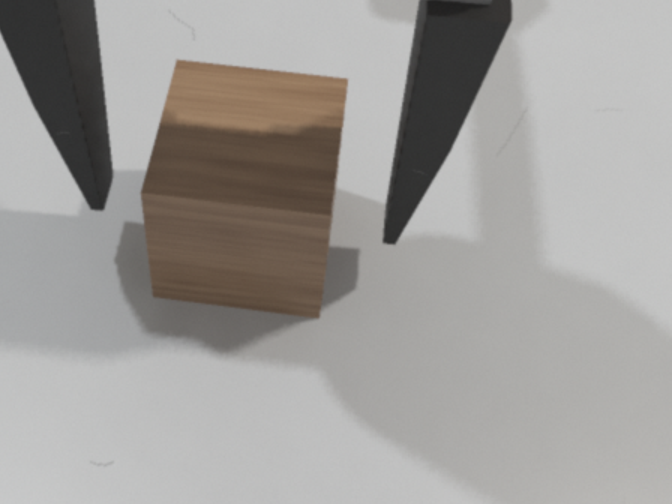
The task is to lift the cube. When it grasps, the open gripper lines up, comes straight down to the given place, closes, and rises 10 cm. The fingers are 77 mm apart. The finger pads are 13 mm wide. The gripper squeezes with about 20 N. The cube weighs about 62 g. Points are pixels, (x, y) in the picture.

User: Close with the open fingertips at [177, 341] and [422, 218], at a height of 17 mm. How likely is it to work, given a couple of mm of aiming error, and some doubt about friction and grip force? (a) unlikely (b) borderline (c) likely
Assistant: a
